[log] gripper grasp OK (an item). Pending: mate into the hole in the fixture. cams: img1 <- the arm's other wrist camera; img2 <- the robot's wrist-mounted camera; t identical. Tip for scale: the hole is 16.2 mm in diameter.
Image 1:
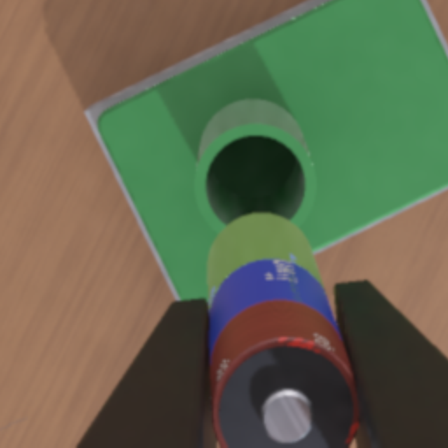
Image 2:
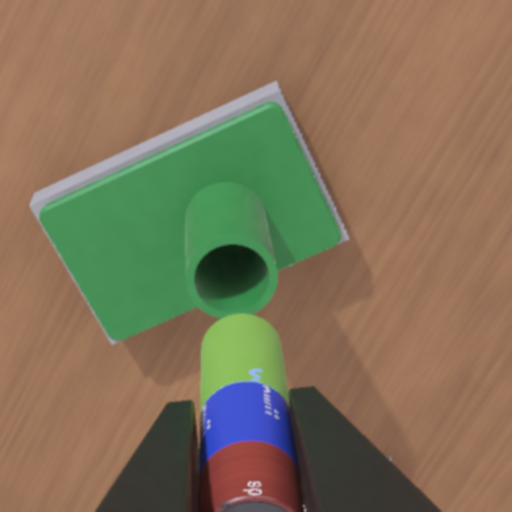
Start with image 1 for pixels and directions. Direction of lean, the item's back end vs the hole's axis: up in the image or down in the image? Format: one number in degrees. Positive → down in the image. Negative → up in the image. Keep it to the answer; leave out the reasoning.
1

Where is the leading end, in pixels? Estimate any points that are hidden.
(260, 265)

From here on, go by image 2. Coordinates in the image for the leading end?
(241, 348)

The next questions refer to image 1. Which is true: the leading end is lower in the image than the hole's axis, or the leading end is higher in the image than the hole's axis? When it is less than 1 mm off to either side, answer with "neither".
Lower

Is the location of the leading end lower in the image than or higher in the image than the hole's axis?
Lower

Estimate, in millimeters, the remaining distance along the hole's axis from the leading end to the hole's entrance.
35.3 mm

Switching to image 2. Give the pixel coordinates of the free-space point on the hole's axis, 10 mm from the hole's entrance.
(234, 300)

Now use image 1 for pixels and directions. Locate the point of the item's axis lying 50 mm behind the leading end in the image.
(286, 412)

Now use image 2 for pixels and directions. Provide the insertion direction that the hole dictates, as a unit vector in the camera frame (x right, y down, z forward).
[-0.07, -0.34, 0.94]

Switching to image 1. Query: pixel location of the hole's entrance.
(255, 185)

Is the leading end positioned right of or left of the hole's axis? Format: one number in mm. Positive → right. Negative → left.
0.1

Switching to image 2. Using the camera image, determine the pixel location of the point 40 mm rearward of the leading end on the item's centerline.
(250, 493)

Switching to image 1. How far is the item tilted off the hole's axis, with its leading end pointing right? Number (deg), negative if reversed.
-2

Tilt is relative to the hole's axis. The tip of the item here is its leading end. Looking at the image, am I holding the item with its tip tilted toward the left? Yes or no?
Yes

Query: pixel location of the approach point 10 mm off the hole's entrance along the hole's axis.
(256, 197)

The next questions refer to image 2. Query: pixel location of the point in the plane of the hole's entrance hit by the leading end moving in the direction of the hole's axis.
(231, 261)

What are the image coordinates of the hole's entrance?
(231, 278)

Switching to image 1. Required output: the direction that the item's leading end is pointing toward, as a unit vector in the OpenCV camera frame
[-0.07, -0.05, 1.00]

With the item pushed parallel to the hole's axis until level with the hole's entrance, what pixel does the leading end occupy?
(256, 209)
